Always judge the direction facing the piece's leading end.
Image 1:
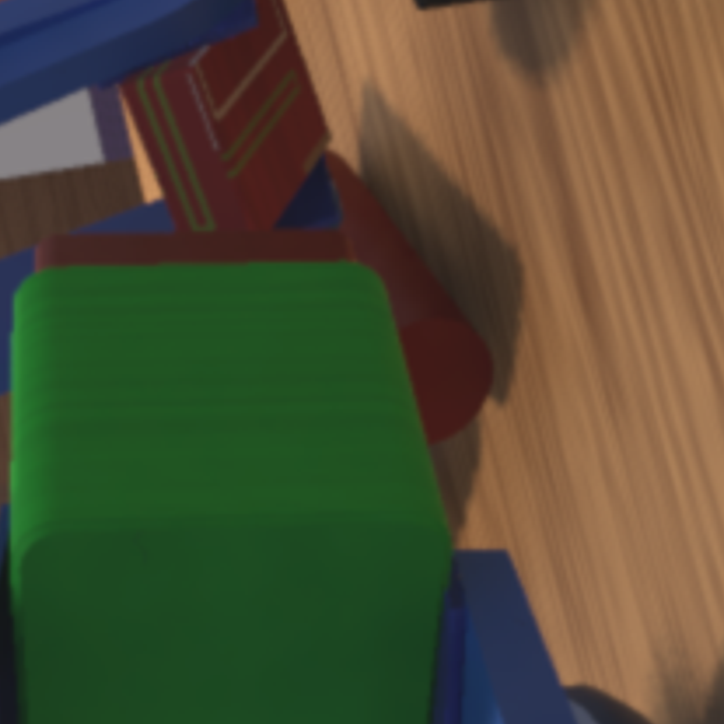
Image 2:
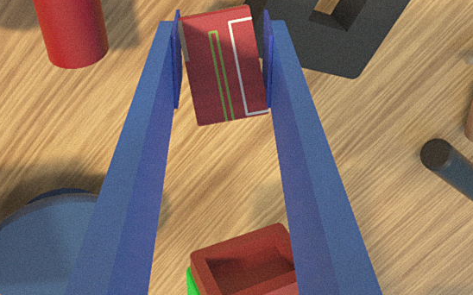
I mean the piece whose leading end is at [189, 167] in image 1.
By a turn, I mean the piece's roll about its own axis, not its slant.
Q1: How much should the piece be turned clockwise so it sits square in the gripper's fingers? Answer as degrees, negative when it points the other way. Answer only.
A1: 2

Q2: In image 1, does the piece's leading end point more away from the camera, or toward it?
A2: toward
